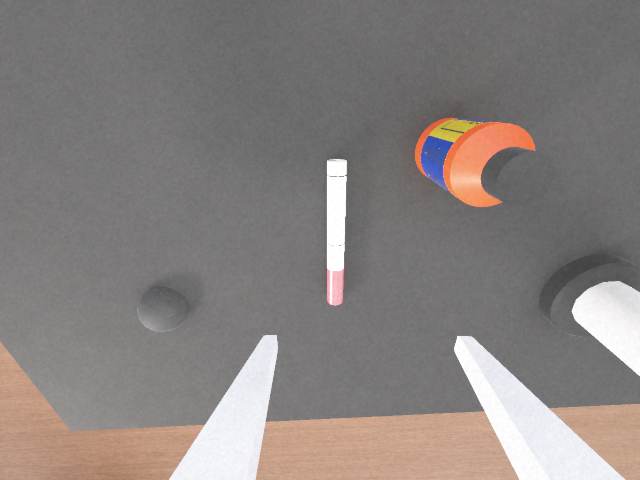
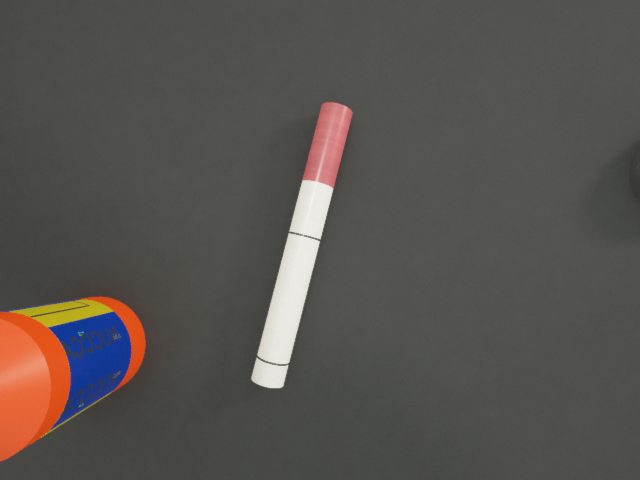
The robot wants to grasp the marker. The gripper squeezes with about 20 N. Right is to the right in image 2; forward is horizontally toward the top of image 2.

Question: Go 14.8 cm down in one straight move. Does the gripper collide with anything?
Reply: No.
